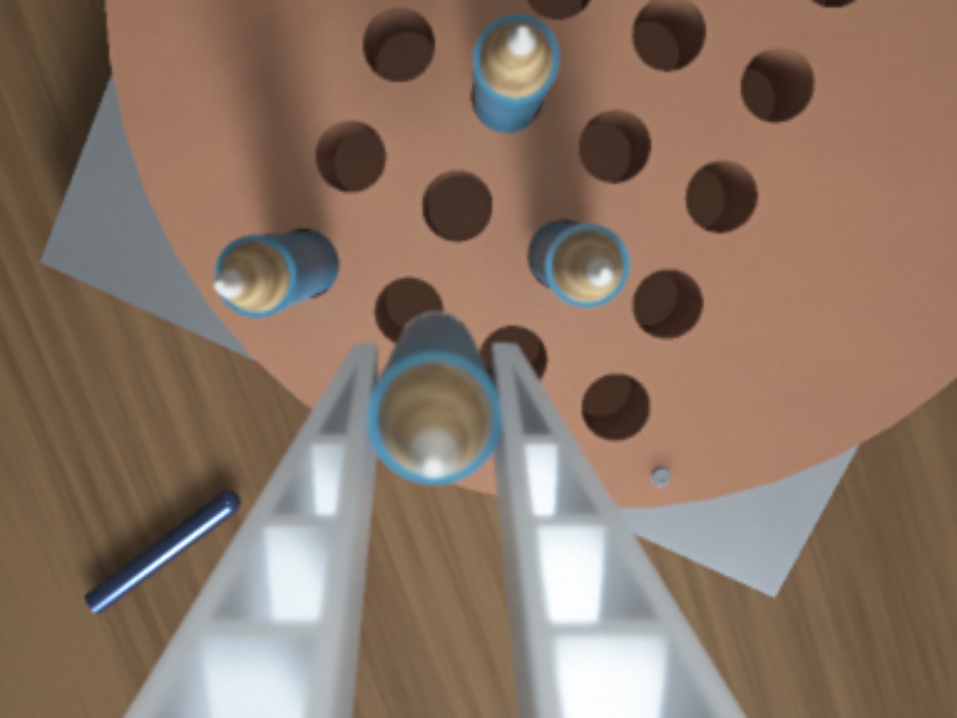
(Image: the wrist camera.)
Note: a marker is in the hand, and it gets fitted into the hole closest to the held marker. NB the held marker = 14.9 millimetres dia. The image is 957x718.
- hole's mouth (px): (409, 312)
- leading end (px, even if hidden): (436, 349)
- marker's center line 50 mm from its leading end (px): (435, 381)
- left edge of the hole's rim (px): (374, 312)
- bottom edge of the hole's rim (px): (409, 346)
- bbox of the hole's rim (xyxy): [374, 277, 443, 346]
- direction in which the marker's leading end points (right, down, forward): [0.00, -0.14, 0.99]
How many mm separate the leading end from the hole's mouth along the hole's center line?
Hard to tell from nearly end-on: roughly 37 to 62 mm. A look from the side would help.
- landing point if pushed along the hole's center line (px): (443, 326)
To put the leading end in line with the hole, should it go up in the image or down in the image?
up
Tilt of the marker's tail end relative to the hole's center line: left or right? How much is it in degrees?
right, 2°
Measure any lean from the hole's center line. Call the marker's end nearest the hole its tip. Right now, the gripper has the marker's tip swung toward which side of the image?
Left
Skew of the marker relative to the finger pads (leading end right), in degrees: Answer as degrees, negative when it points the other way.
0
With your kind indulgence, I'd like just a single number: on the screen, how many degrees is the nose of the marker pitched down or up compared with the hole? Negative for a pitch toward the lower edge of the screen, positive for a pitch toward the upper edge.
-2°
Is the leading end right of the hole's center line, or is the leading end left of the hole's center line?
right
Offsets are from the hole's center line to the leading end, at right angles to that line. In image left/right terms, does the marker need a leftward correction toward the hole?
Yes
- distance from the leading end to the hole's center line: 8.7 mm
